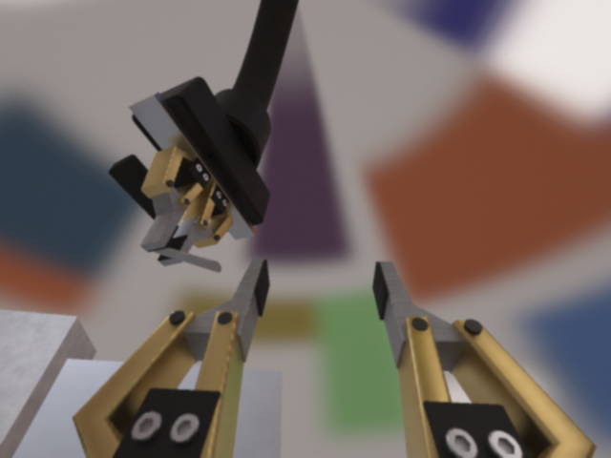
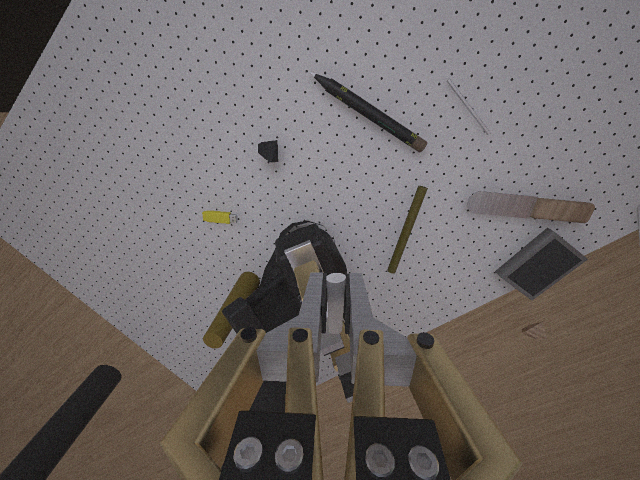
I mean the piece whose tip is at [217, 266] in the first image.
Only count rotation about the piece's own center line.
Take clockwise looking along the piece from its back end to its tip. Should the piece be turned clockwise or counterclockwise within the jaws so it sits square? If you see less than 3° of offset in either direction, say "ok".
Clockwise
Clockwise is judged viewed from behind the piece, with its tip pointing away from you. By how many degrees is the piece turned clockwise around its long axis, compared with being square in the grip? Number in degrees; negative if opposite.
-7
